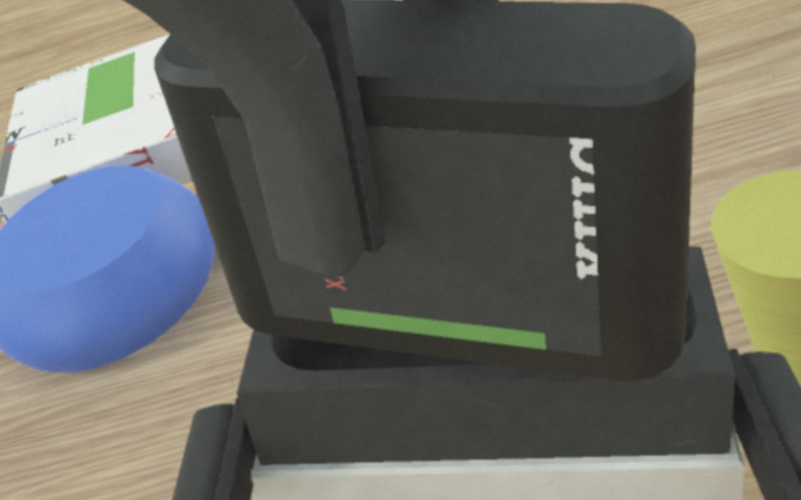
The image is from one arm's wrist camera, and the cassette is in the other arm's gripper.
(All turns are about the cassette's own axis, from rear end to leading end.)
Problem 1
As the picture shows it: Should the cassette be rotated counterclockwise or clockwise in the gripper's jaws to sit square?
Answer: clockwise
